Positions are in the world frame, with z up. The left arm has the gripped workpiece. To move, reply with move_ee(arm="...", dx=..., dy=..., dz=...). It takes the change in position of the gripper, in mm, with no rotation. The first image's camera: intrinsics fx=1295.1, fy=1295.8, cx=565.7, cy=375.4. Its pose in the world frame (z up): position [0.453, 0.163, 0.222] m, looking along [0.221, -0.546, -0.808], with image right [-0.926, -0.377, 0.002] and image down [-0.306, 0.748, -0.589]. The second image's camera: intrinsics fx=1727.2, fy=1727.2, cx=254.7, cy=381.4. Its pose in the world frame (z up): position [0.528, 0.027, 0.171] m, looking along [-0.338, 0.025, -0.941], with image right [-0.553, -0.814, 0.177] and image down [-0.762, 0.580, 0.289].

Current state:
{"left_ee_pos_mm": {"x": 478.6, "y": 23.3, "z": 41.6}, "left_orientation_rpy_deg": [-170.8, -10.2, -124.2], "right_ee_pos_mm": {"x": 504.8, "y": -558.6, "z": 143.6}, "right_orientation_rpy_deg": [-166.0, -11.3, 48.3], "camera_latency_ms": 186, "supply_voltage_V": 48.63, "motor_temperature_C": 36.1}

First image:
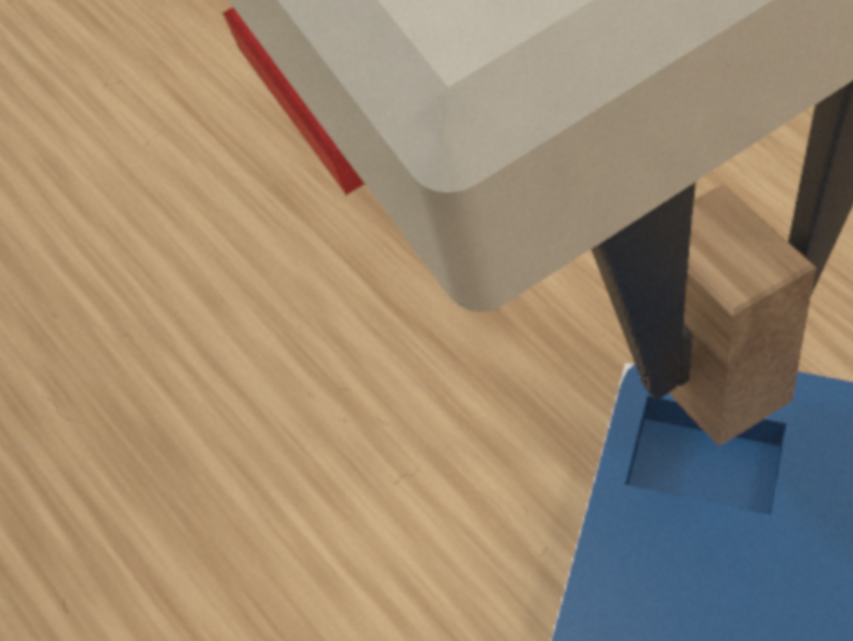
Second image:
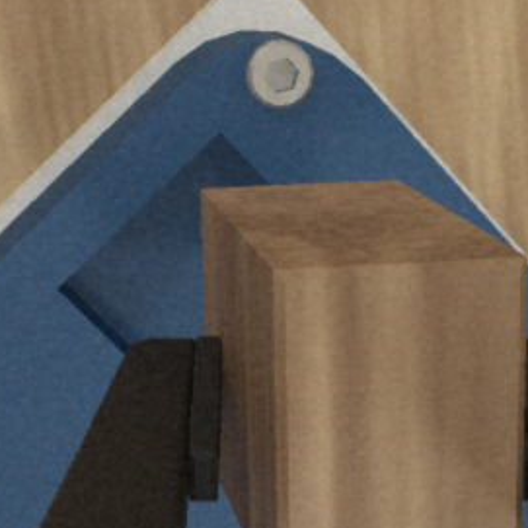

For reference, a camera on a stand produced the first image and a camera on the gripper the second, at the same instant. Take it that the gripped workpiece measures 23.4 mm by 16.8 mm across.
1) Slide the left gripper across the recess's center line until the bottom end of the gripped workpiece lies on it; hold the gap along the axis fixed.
move_ee(arm="left", dx=-1.5, dy=4.2, dz=0.0)
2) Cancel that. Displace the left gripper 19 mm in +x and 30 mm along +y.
move_ee(arm="left", dx=19.0, dy=30.0, dz=0.0)
